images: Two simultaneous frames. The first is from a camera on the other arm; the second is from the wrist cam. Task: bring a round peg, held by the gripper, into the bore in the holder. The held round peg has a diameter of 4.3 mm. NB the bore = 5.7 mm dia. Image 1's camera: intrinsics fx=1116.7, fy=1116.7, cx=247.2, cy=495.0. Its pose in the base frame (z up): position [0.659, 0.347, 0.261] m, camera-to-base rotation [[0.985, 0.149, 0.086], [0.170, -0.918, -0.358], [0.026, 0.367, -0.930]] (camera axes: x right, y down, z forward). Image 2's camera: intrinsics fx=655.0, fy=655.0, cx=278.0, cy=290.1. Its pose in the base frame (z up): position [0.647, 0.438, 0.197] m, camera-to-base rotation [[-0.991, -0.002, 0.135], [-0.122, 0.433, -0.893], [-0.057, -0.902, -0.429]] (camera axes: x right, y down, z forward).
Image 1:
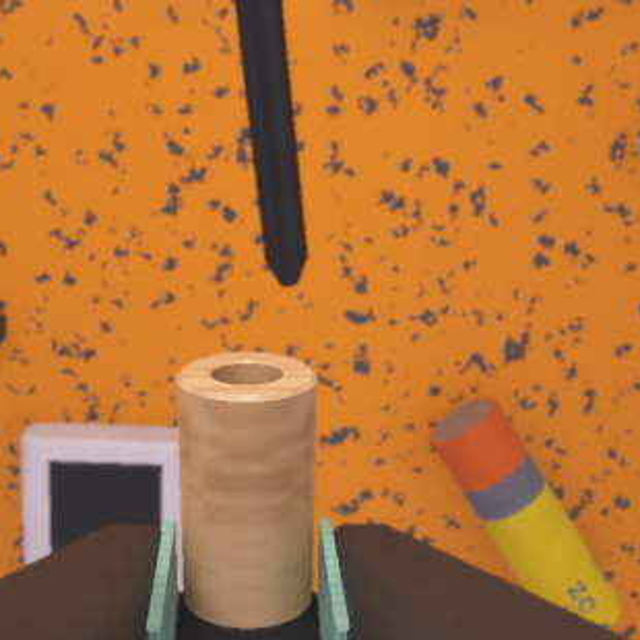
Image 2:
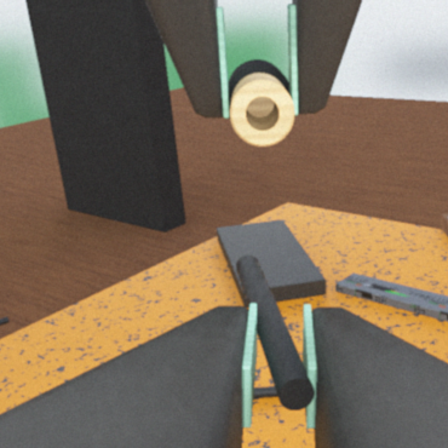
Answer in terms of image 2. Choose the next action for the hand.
Swing the round peg's rear end 7° to the left, pivoting on its leading end. Move the round peg 3.3 mm to the right and 26.5 mm toward the top of the picture. Then push it straight in.

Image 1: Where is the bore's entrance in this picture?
[246, 372]

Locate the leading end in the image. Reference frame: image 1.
[289, 284]

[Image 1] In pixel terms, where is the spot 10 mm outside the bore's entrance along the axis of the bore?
[246, 245]

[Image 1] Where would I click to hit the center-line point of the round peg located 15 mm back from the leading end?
[272, 128]

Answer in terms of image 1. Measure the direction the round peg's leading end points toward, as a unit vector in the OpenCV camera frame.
[0.12, 0.90, 0.42]

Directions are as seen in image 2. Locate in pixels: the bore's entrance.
[262, 114]

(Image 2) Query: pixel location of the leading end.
[245, 261]

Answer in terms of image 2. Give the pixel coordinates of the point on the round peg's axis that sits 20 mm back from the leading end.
[261, 302]

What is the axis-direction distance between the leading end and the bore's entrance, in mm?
0.3

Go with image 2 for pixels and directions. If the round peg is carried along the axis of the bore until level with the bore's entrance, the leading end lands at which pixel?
[245, 261]

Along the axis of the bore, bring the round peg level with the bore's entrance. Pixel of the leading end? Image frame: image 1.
[289, 286]

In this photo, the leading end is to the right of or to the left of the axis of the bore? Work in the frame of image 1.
Right

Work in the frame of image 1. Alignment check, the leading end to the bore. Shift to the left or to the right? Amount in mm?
3.7 mm left
